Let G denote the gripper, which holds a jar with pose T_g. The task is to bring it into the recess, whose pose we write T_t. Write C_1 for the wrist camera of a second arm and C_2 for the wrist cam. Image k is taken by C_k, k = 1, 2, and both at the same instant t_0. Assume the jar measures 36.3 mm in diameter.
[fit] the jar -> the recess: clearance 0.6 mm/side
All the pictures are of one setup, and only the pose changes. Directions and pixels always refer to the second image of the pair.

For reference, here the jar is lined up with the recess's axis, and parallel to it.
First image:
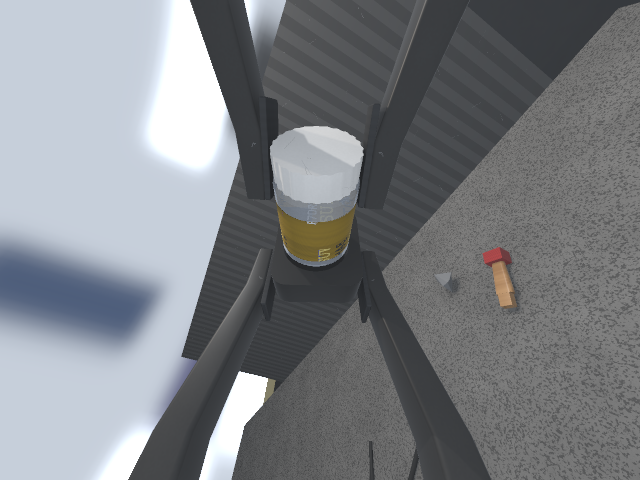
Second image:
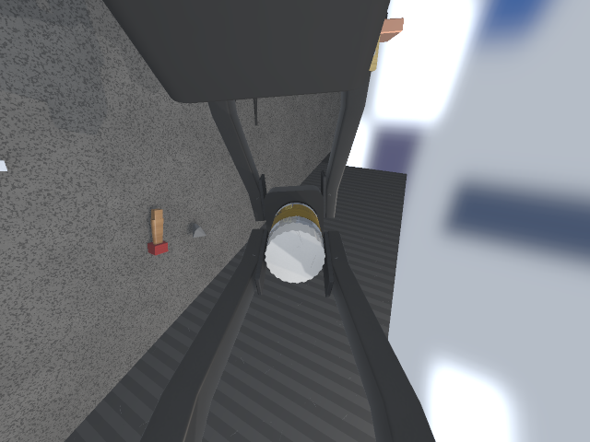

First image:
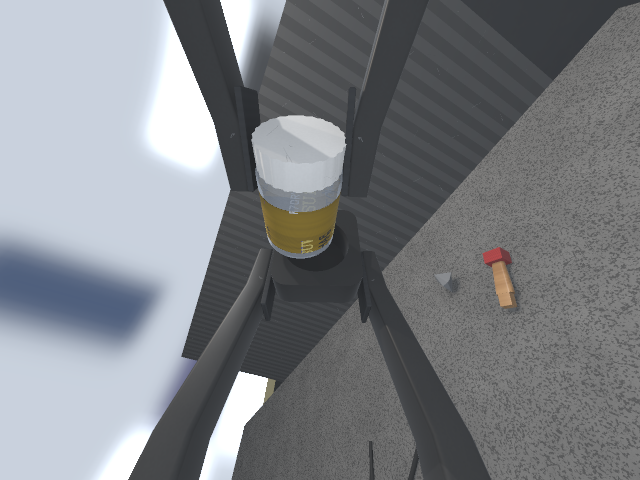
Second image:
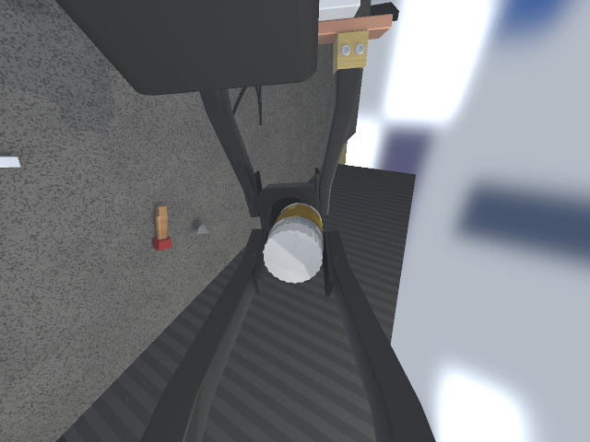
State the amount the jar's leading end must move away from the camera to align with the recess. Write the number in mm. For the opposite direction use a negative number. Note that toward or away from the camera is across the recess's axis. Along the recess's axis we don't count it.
-0.8
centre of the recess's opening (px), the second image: (289, 218)
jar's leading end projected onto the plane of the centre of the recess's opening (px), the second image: (300, 221)

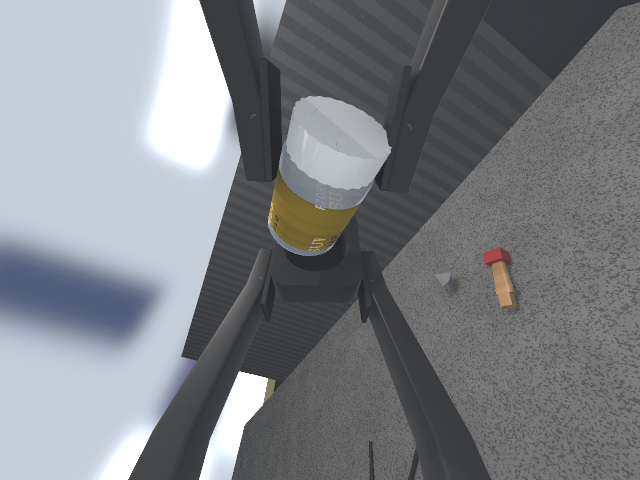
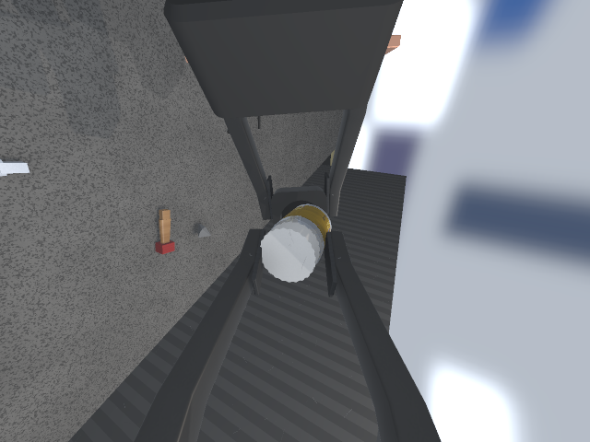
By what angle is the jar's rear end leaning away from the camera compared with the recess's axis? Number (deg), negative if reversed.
-3
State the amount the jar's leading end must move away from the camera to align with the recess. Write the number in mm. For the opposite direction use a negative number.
0.9
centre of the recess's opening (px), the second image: (301, 221)
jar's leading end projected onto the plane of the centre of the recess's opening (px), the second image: (308, 219)

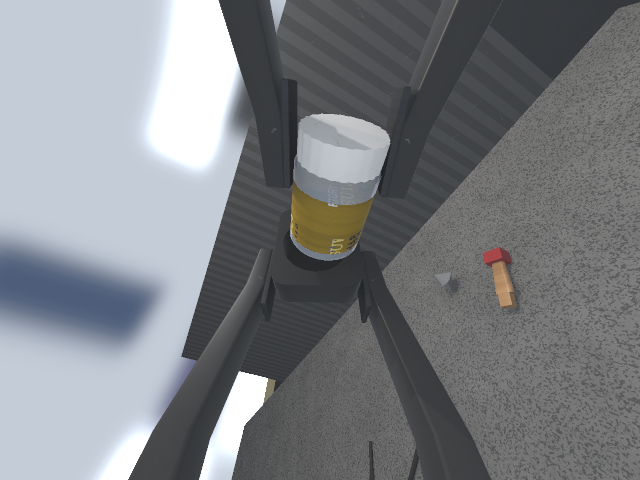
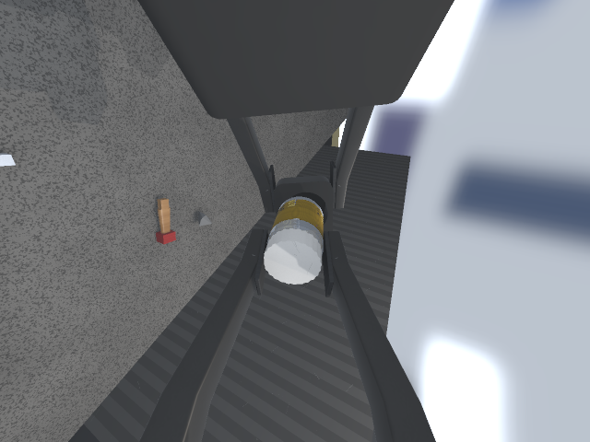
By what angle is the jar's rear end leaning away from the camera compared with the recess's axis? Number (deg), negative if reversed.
7
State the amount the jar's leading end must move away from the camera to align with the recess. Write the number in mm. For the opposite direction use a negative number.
1.2
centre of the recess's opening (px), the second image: (305, 213)
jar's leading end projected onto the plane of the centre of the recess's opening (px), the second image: (300, 212)

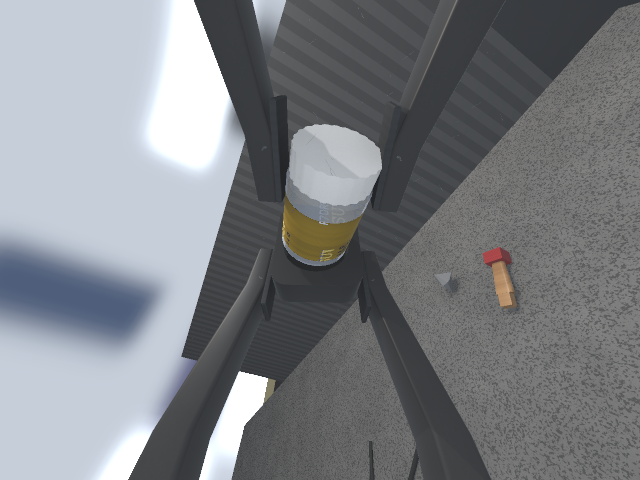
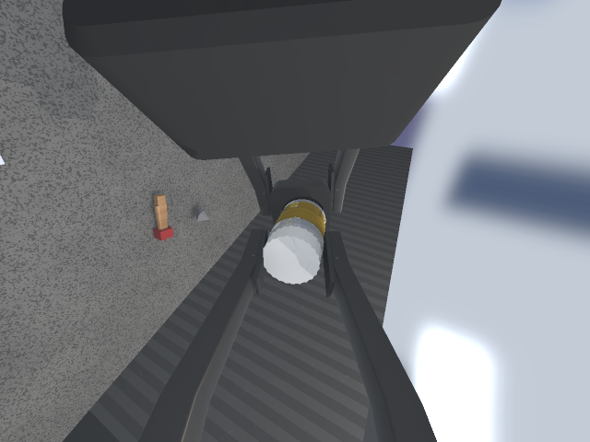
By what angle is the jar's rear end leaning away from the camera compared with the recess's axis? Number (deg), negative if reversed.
-1
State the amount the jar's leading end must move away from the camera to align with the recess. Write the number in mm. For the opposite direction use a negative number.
0.1
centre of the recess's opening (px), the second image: (302, 217)
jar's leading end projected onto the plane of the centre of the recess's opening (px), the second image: (303, 217)

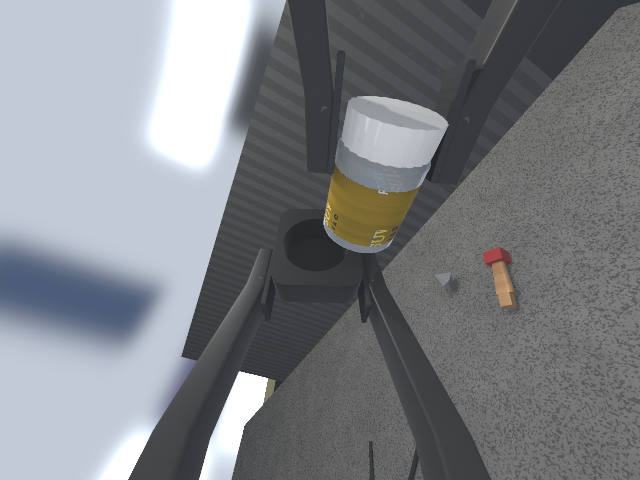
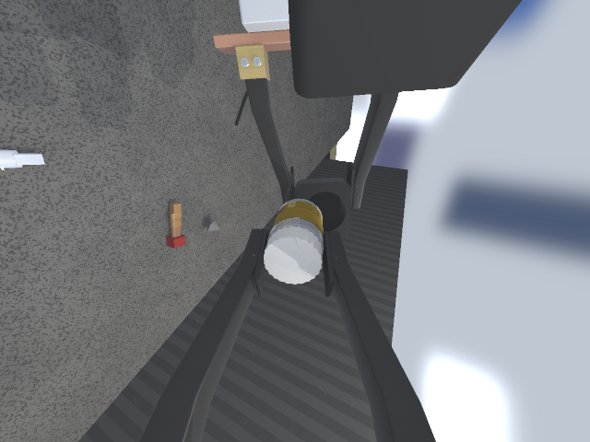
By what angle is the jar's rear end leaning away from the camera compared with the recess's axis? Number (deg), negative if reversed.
5
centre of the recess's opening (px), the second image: (324, 212)
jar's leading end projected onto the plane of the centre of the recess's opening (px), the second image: (299, 212)
